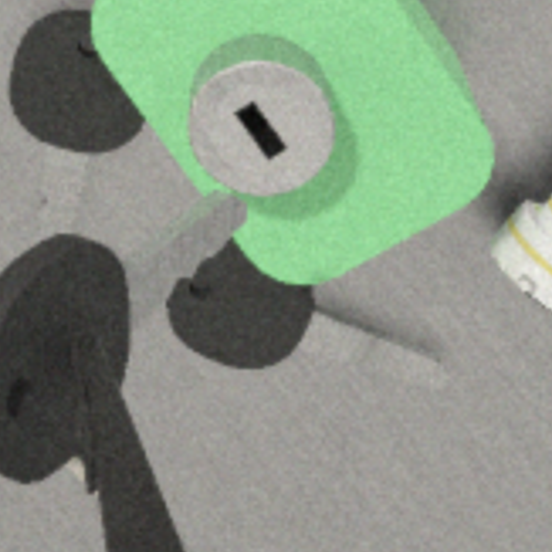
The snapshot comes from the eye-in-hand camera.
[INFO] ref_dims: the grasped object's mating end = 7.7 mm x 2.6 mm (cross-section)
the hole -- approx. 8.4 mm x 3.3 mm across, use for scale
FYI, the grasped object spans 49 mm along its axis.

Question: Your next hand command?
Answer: Tilt the grasped object's rear end 32° right and 3° to the near side, pivoting on its tip. Turn it 33° counterclockwise, as seen from its rear end. Move the grasped object 0.31 cm right and 0.09 cm to the near side. Then slide it straight in.
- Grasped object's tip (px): (238, 209)
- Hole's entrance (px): (260, 130)
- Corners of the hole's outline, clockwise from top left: (233, 112), (253, 100), (288, 148), (268, 160)
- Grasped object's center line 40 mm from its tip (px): (34, 368)
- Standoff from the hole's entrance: 2.25 cm
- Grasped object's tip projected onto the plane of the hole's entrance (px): (238, 136)
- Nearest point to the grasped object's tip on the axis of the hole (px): (263, 203)
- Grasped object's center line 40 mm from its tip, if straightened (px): (238, 395)
